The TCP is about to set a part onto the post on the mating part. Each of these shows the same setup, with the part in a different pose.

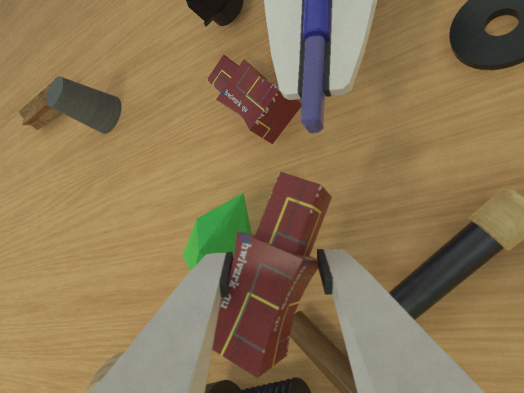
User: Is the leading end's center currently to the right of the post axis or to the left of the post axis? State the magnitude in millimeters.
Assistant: 0.7 mm left
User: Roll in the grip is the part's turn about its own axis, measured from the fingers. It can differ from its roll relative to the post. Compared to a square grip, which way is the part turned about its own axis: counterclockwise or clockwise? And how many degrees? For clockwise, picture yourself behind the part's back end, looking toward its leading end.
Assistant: 21° counterclockwise
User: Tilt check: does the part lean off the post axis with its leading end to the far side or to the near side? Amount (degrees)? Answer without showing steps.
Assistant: 5° to the near side
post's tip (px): [312, 129]
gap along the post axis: 20.4 mm

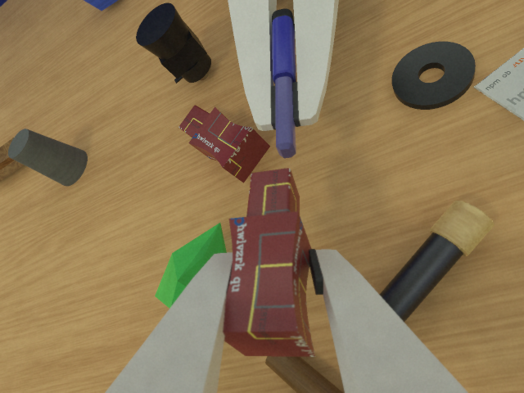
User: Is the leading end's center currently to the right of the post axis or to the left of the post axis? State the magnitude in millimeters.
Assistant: 3.9 mm left
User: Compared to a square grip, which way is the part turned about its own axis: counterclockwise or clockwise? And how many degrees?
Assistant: 13° counterclockwise
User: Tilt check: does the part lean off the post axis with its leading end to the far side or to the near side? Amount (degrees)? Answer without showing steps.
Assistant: 15° to the far side
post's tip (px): [286, 153]
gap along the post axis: 12.6 mm

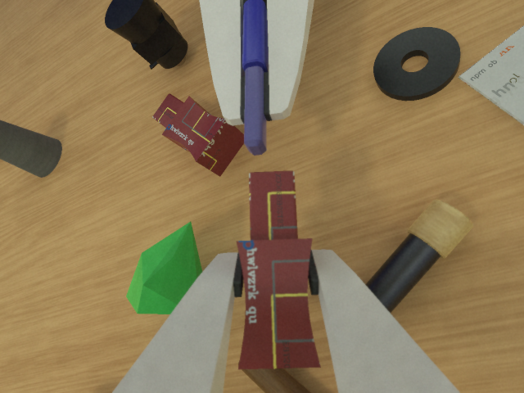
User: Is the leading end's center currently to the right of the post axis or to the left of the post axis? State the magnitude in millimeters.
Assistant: 5.6 mm right
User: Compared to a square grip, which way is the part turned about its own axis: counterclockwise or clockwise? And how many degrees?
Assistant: 0°
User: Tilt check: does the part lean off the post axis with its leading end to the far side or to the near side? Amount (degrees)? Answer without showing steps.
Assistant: 6° to the near side
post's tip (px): [255, 150]
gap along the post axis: 11.5 mm

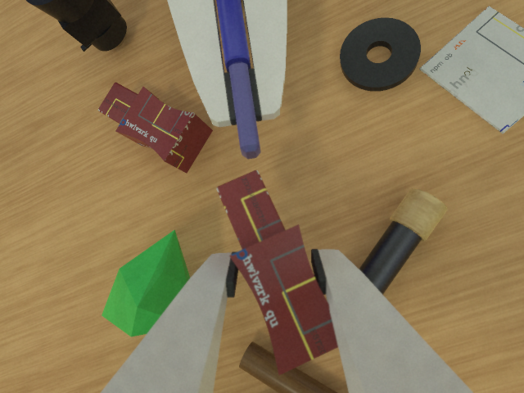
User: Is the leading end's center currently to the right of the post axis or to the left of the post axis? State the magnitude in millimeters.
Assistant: 5.5 mm left
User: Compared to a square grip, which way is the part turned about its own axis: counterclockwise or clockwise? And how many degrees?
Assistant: 0°
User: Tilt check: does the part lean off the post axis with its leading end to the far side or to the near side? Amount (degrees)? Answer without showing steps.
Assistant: 1° to the far side
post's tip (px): [251, 155]
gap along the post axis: 9.5 mm

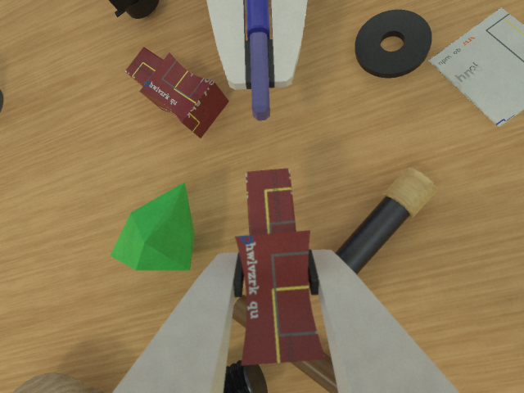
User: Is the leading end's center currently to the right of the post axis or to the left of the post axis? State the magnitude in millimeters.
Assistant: 1.8 mm right
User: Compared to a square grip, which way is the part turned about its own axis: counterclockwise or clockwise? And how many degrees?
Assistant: 1° counterclockwise
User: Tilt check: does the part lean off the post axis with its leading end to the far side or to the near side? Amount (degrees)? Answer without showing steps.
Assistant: 6° to the far side
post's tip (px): [261, 116]
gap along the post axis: 26.0 mm

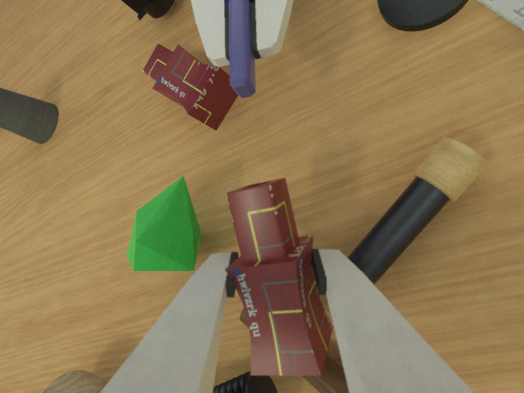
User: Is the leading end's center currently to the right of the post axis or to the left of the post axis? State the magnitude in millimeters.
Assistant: 3.8 mm right
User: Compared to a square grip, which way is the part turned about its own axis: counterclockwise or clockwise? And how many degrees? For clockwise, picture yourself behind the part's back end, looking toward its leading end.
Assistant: 18° counterclockwise
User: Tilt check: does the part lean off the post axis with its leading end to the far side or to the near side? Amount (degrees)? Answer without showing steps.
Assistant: 18° to the near side
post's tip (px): [243, 92]
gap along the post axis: 30.4 mm

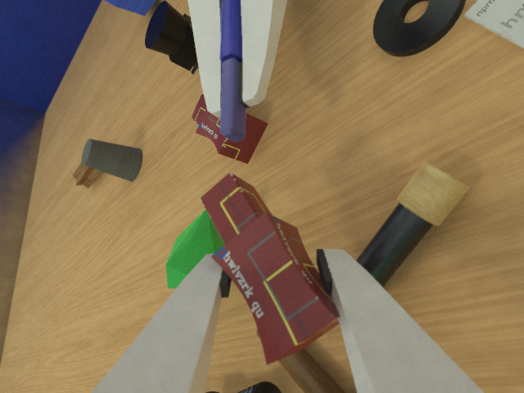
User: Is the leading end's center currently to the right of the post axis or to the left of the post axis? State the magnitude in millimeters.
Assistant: 1.3 mm left
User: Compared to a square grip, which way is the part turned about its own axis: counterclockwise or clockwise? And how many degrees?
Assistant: 26° counterclockwise
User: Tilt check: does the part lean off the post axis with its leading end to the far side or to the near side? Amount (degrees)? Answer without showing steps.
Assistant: 18° to the far side
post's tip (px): [232, 138]
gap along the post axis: 22.5 mm

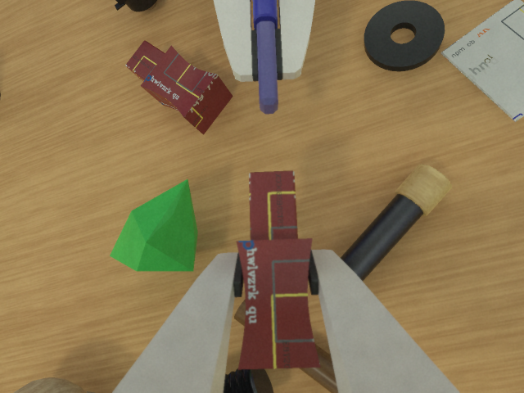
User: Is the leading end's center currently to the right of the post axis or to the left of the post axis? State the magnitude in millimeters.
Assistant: 0.0 mm
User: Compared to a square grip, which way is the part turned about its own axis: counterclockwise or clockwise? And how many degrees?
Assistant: 0°
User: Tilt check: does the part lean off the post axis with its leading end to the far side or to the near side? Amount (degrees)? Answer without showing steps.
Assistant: 0°
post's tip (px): [269, 109]
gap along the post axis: 26.0 mm
